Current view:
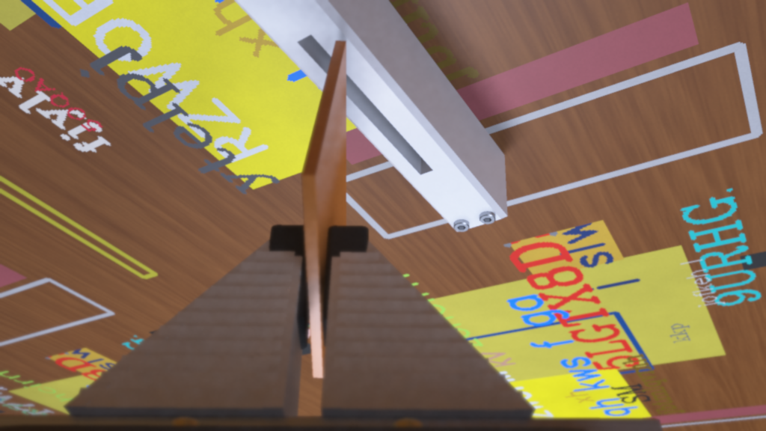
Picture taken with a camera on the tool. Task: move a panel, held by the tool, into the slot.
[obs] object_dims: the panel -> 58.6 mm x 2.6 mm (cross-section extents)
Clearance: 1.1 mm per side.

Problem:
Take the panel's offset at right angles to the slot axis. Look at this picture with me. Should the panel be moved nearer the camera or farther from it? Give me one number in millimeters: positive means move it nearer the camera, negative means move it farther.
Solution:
+1.0 mm

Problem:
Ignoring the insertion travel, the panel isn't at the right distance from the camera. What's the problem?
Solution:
It's too far from the camera.

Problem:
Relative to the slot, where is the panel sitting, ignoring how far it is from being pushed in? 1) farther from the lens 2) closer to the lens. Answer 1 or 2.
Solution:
1

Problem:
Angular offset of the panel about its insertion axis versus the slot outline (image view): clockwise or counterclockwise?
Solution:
clockwise

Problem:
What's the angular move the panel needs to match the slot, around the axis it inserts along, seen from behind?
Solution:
35 degrees counterclockwise

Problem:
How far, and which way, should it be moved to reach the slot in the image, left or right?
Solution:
7.3 mm right

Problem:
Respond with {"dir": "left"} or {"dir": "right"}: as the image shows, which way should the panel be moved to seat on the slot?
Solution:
{"dir": "right"}

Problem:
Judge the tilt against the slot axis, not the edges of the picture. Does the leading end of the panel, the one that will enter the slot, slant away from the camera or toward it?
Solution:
away

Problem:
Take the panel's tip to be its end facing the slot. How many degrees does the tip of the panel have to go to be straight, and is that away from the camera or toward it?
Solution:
15°, toward the camera
